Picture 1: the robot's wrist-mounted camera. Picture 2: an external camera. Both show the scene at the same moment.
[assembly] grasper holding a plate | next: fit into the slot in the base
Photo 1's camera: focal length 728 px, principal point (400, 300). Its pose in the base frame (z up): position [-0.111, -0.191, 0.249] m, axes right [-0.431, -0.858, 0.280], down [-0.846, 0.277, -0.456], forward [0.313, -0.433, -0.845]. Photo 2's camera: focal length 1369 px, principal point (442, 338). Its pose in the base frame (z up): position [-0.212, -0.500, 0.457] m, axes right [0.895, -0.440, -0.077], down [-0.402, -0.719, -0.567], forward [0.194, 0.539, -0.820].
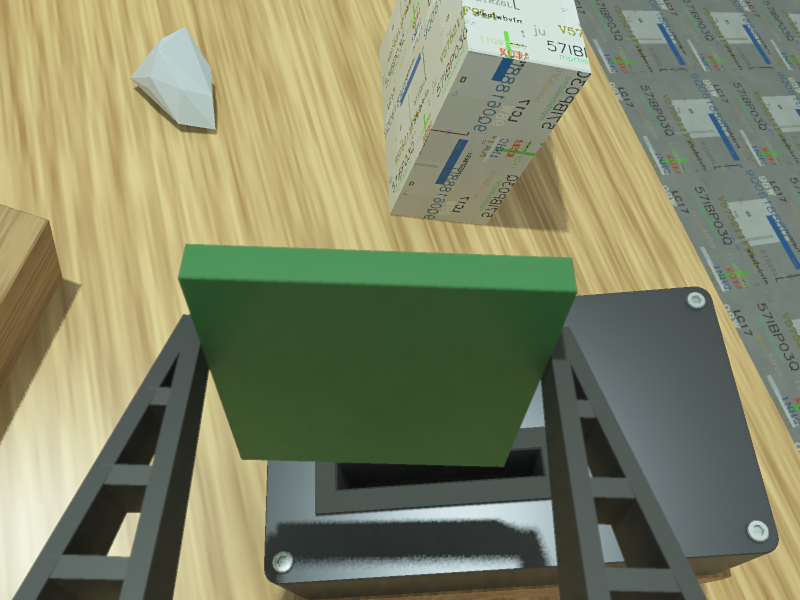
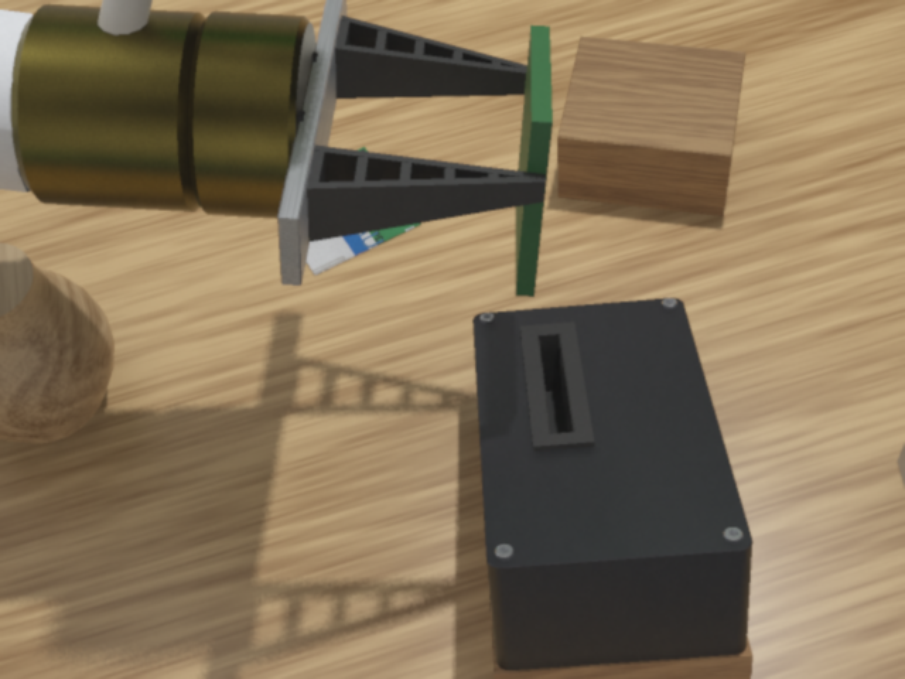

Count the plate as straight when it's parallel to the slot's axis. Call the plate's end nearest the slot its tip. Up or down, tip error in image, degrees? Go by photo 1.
Down 7°

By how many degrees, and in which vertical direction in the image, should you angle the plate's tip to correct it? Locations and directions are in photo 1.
7° up

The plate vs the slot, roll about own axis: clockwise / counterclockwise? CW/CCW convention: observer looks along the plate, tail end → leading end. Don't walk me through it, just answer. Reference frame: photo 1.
Clockwise

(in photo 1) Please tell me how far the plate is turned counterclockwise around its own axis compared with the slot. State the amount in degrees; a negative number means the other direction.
-3

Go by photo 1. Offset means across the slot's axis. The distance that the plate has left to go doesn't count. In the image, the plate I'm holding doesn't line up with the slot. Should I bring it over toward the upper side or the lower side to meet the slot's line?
upper

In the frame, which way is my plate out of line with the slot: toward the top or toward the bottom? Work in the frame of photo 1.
bottom

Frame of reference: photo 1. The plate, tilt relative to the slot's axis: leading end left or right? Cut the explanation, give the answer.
Left

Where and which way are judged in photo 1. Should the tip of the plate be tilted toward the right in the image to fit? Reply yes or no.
yes

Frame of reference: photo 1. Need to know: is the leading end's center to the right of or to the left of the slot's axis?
Left

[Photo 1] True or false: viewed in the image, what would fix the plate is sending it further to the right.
True
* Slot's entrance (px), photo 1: (438, 468)
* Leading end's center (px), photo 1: (373, 450)
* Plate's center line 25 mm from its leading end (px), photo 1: (375, 396)
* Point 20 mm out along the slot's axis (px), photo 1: (436, 448)
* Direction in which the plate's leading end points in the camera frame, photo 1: [-0.04, 0.57, 0.82]
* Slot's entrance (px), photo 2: (555, 380)
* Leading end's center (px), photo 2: (524, 243)
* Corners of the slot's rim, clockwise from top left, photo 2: (538, 334), (558, 332), (573, 431), (550, 433)
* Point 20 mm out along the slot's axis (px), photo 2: (552, 332)
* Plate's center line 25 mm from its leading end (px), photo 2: (530, 180)
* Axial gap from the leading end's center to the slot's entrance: 47.6 mm
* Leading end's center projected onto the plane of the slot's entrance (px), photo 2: (531, 359)
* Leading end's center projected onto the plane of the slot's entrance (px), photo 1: (392, 497)

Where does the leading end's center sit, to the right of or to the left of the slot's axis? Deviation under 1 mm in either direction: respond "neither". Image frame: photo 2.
Left
